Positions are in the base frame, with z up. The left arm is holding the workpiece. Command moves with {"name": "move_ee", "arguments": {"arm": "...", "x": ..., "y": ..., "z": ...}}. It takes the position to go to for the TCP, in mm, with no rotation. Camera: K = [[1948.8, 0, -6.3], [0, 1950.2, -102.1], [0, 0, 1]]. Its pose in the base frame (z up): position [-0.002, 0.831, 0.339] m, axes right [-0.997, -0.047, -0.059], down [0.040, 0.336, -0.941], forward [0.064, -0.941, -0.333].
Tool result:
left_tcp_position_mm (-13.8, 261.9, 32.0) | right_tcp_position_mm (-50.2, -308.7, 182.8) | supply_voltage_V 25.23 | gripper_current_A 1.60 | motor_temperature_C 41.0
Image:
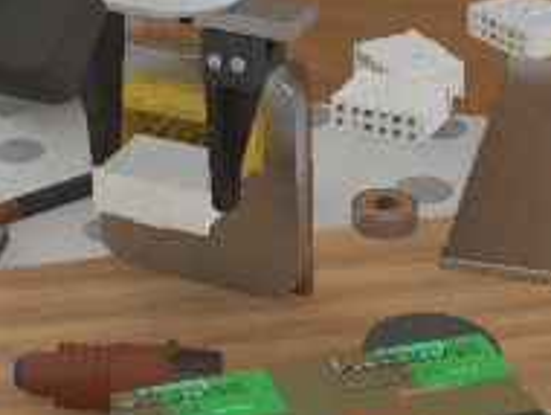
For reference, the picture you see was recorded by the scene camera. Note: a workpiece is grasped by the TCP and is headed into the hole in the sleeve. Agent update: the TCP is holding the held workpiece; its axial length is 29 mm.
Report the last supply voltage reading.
25.23 V

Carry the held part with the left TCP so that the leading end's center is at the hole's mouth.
{"name": "move_ee", "arguments": {"arm": "left", "x": -10.3, "y": 253.7, "z": 37.5}}
